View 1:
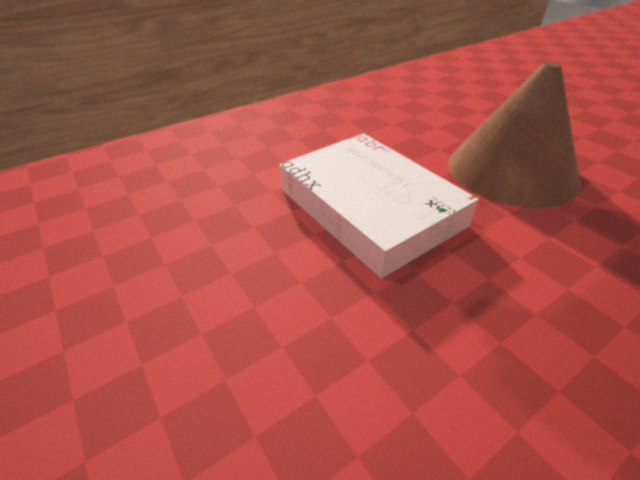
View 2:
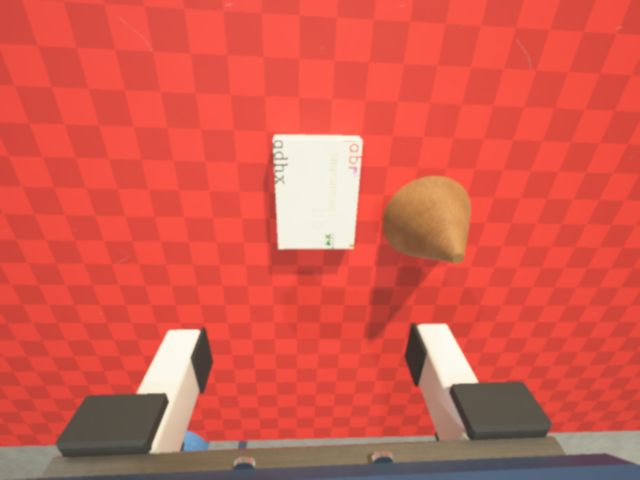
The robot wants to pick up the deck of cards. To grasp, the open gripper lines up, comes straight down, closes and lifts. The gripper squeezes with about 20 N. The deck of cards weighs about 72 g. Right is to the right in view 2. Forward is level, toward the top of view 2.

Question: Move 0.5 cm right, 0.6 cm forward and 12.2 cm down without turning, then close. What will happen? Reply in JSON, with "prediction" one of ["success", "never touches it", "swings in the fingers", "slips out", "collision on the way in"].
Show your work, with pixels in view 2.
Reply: Open fingertips: (259, 208) and (367, 207)
Their height above the table: 2.4 cm
Way in: clear.
Between the pads: nothing. They close 0.7 cm short of it.
Answer: {"prediction": "never touches it"}

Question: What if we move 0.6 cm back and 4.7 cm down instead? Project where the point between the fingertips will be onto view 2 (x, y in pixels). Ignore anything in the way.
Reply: (308, 282)

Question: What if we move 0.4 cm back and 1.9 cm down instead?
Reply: (309, 317)
